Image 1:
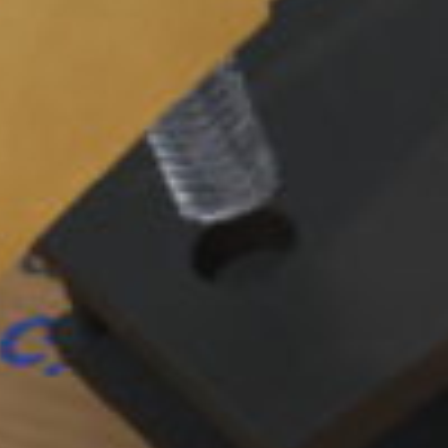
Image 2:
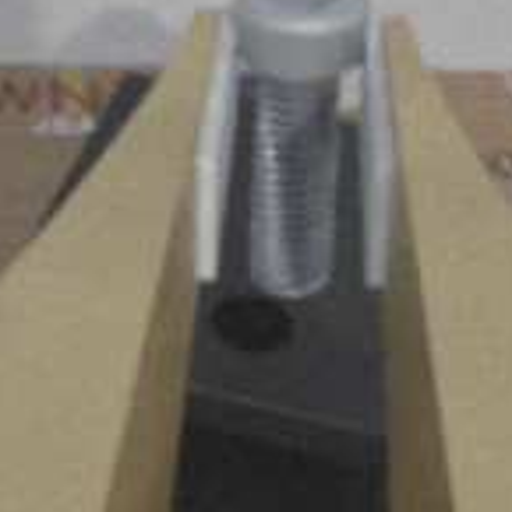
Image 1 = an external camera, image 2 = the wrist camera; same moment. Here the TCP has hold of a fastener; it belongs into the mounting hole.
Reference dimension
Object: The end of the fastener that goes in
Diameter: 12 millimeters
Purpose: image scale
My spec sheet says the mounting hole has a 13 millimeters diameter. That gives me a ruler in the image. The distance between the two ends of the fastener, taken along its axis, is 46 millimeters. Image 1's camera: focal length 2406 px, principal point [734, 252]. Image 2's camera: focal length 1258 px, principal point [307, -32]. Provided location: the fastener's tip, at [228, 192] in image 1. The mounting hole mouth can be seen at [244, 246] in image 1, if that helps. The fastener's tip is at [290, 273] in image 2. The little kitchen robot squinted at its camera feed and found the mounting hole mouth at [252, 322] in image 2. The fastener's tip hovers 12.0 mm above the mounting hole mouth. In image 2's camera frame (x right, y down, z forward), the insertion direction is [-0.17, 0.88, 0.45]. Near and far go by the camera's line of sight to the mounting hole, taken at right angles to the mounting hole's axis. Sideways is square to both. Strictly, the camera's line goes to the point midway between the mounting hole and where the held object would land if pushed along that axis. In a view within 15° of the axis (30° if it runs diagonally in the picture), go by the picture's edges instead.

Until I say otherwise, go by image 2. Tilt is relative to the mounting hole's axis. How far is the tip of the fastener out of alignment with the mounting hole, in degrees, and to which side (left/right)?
8 degrees, right
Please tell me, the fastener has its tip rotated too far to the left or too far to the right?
Too far to the right.
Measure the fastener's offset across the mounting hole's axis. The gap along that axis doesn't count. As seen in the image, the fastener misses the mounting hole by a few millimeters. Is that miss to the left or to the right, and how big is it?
To the right, 4.2 mm
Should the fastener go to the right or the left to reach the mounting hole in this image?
The left
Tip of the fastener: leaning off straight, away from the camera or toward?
Toward
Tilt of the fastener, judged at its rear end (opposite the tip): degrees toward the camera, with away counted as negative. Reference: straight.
-2°
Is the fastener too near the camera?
Yes
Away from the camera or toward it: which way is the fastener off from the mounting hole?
toward
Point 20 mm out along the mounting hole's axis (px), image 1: [195, 119]
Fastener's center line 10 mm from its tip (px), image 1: [199, 120]
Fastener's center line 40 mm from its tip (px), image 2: [300, 36]
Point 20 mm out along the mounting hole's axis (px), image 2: [272, 221]
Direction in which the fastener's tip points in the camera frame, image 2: [-0.04, 0.91, 0.41]
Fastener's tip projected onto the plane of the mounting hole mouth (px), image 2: [278, 333]
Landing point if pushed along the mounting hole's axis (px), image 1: [257, 267]
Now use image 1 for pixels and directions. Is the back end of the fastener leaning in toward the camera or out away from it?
away
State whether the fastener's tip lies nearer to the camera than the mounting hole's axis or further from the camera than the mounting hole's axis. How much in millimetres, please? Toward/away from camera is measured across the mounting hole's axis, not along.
Nearer, 4.4 mm
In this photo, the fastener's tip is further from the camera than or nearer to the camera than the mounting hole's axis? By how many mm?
Nearer, 4.4 mm
